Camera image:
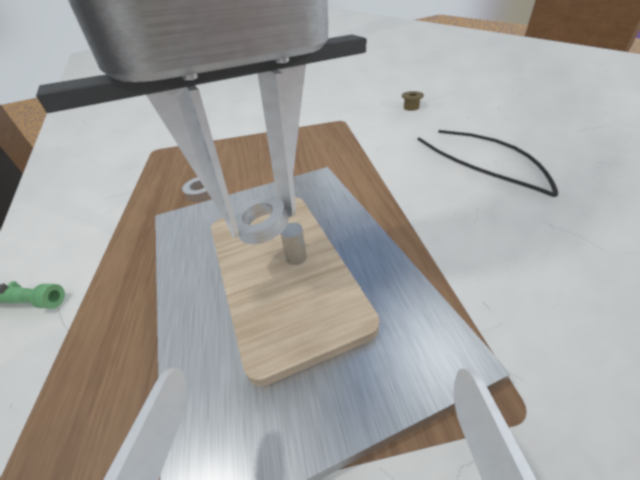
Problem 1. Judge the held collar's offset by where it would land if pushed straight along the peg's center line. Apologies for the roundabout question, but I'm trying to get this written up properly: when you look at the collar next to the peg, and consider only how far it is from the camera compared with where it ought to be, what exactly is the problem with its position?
It's too close to the camera
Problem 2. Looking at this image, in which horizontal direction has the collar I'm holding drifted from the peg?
To the left.
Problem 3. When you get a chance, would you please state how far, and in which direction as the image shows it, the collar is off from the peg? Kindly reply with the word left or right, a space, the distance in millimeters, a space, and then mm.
left 14.8 mm
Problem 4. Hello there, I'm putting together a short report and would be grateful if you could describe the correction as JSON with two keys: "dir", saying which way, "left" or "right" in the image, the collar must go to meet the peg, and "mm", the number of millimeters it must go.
{"dir": "right", "mm": 14.8}
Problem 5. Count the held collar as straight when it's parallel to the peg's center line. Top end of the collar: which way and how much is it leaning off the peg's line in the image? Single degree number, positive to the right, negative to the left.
-10°
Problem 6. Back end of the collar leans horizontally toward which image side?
Left
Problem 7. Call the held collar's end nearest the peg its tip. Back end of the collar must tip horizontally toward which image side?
Right
